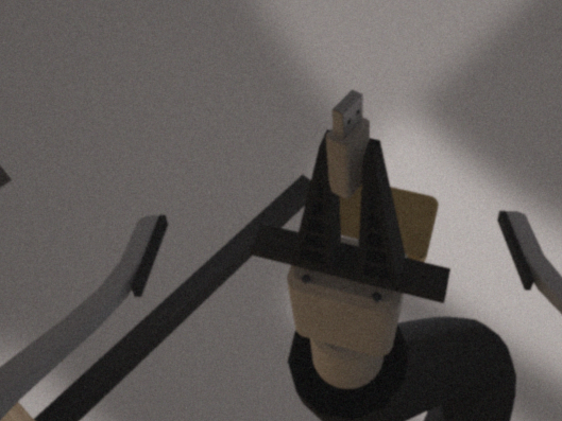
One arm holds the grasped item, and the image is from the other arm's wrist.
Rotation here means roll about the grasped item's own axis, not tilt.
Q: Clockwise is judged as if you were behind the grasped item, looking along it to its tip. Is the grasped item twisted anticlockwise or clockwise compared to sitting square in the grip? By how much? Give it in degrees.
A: anticlockwise, 18 degrees
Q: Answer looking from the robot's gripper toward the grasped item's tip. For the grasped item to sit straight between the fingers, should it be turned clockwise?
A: yes
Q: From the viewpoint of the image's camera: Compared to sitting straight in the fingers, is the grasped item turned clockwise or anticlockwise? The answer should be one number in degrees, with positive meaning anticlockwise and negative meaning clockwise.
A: -18
